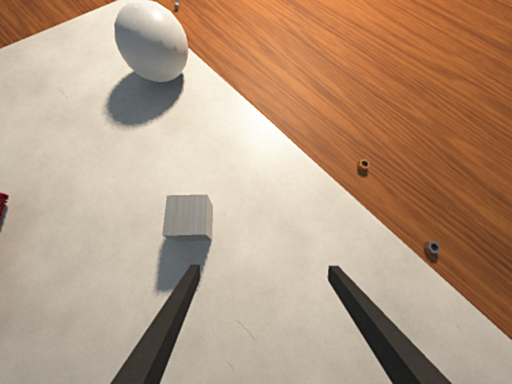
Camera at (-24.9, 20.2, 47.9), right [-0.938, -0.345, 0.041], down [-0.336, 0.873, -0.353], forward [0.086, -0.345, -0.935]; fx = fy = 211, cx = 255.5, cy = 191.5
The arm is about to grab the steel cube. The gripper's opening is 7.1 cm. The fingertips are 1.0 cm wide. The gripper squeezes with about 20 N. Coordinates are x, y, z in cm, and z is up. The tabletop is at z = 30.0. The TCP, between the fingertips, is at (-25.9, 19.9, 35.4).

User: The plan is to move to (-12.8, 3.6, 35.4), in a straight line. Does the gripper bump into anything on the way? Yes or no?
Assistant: Yes

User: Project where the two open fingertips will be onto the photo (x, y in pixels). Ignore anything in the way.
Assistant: (144, 27) and (226, 31)

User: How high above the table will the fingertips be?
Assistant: 5.4 cm

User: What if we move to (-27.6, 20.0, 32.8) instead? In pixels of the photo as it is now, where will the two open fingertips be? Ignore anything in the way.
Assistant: (231, 282) and (337, 282)

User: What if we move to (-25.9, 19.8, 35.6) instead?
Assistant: (200, 269) and (329, 269)

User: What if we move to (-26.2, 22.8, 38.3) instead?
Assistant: (157, 352) and (345, 351)

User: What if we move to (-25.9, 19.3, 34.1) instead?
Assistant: (208, 262) and (322, 263)

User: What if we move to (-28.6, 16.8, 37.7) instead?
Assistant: (270, 228) and (412, 229)
